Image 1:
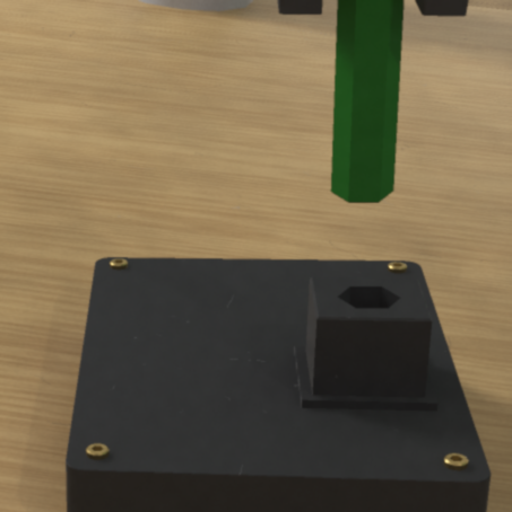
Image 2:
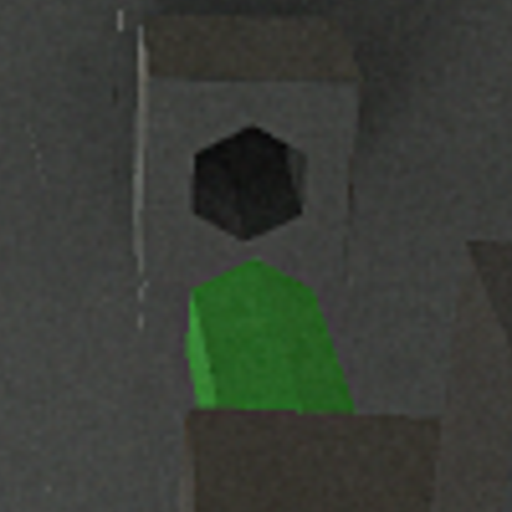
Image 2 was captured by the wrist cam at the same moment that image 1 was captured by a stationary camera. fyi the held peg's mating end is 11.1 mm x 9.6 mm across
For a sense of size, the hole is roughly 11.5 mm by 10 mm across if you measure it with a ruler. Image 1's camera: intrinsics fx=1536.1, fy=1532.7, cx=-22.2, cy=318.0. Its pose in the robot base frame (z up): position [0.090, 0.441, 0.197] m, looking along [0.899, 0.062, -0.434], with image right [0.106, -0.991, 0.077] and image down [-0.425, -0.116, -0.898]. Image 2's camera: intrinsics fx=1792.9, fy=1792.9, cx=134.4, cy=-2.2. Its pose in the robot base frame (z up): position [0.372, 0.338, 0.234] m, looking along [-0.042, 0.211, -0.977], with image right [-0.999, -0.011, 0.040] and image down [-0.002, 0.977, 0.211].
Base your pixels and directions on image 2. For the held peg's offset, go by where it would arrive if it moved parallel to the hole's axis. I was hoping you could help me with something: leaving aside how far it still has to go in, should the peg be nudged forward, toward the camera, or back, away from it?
forward
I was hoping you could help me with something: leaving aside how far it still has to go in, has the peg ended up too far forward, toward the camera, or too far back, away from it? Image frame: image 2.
back
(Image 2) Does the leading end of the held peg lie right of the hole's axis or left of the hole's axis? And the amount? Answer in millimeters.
left, 2.3 mm
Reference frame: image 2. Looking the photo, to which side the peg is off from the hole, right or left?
Left
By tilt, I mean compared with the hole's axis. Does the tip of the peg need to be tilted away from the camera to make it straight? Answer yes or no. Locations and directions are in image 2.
yes
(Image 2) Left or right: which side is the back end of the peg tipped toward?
Right
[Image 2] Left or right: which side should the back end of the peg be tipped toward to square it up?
Left
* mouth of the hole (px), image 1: (369, 297)
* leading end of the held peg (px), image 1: (362, 193)
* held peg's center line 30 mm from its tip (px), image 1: (369, 33)
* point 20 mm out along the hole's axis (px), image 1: (376, 196)
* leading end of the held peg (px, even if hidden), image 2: (249, 317)
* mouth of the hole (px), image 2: (248, 184)
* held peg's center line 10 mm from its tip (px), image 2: (268, 388)
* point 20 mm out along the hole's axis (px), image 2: (273, 292)
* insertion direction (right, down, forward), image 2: [-0.04, -0.33, 0.94]
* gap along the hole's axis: 19.9 mm
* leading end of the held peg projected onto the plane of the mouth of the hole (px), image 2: (227, 207)
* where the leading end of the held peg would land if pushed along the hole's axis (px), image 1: (355, 293)
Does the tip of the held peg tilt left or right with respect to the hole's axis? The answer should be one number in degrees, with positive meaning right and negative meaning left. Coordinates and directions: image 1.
+1
